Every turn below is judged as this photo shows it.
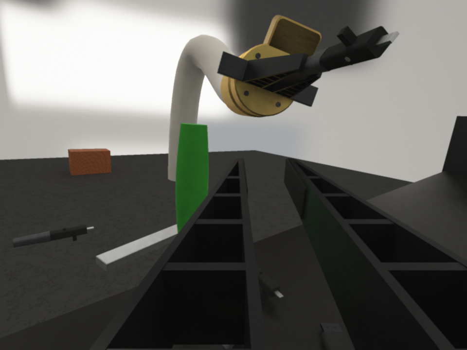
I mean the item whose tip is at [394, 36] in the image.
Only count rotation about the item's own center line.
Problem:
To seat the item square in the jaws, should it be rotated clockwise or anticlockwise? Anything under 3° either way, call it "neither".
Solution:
anticlockwise
